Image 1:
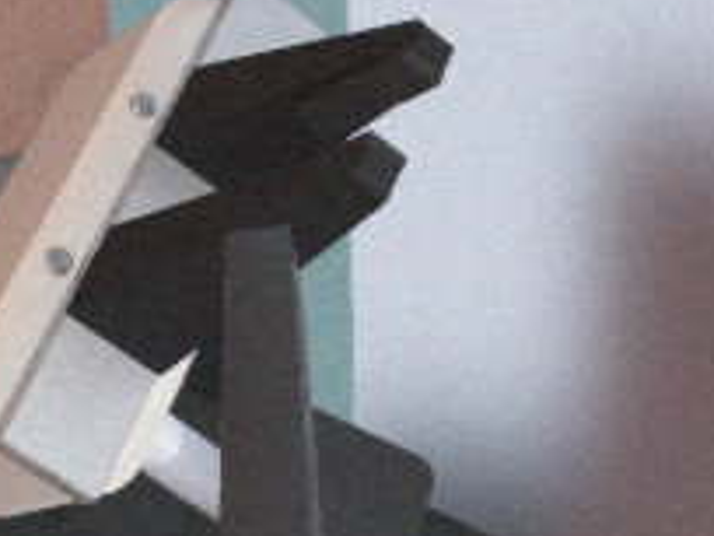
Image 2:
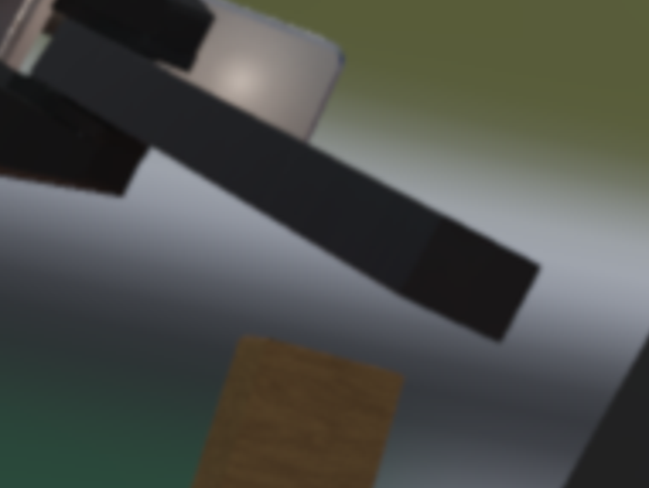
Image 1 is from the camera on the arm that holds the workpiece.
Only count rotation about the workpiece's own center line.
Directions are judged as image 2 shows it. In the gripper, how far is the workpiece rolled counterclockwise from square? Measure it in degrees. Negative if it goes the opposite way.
-6
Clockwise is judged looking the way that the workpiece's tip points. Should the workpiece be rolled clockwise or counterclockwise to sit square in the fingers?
clockwise
